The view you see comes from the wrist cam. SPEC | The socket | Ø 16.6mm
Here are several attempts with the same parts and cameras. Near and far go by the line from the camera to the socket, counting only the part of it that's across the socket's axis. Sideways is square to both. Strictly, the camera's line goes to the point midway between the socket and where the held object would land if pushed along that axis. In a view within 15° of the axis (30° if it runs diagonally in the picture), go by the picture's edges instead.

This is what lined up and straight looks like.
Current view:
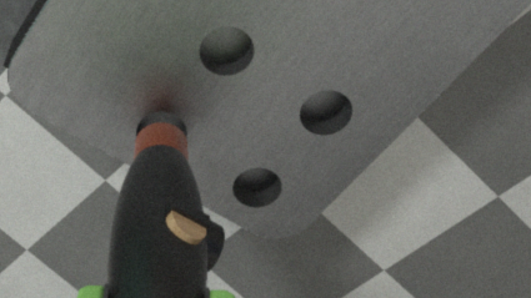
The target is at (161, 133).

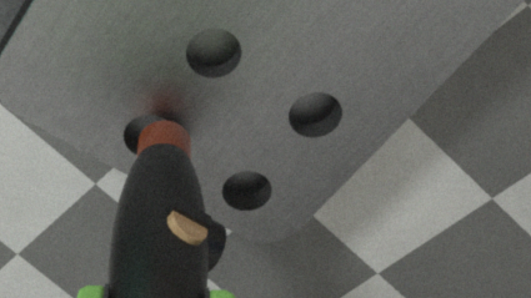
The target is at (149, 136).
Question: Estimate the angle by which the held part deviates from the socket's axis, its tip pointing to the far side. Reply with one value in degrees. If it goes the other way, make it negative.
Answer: -1
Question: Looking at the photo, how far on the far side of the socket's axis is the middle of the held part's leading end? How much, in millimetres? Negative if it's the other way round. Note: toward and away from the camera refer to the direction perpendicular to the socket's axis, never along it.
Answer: -0.6

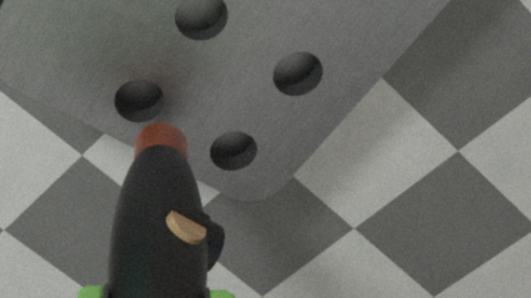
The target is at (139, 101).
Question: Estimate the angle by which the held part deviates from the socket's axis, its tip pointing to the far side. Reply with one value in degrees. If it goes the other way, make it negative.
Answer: 1
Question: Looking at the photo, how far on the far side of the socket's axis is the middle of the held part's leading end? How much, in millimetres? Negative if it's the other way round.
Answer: 8.6

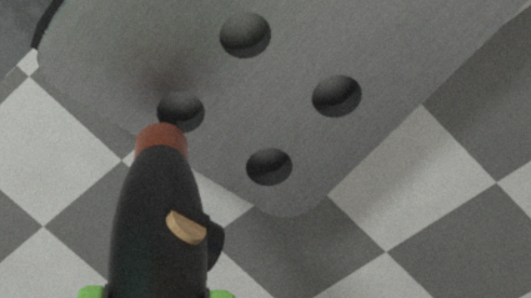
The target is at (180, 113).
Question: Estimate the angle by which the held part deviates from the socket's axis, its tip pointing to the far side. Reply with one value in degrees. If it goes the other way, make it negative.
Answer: 0
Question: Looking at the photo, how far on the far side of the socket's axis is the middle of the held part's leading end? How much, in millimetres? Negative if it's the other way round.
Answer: 0.6

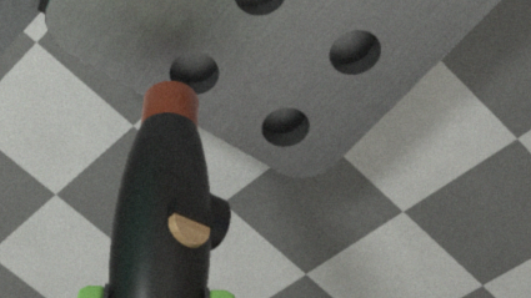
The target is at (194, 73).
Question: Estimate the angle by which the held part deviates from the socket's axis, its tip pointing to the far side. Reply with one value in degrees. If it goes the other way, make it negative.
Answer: -15
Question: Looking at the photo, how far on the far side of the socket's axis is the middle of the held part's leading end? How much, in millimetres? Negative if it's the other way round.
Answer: -3.5

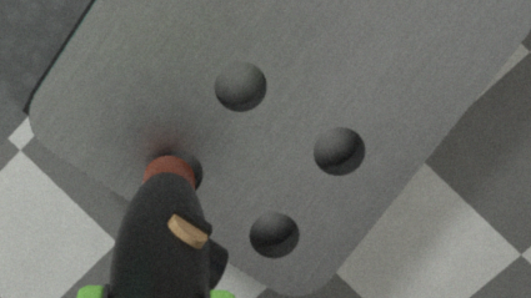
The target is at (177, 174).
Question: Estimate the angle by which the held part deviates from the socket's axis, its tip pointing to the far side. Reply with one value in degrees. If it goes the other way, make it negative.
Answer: -1
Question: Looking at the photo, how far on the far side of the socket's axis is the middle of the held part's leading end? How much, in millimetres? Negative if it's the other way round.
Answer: 0.1

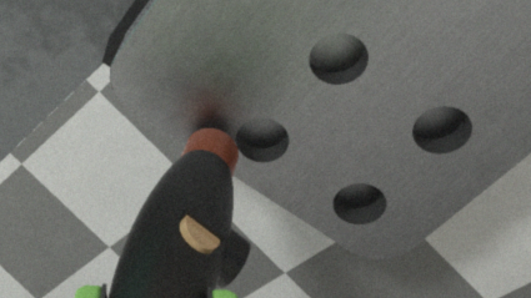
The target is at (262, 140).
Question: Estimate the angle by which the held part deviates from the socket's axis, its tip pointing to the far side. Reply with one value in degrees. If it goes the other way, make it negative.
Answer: 1
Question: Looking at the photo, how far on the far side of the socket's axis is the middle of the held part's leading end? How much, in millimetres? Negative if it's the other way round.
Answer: 1.3

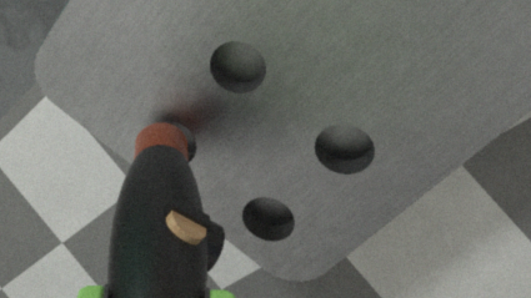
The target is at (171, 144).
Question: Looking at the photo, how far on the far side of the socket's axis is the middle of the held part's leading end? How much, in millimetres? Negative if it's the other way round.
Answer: -0.6
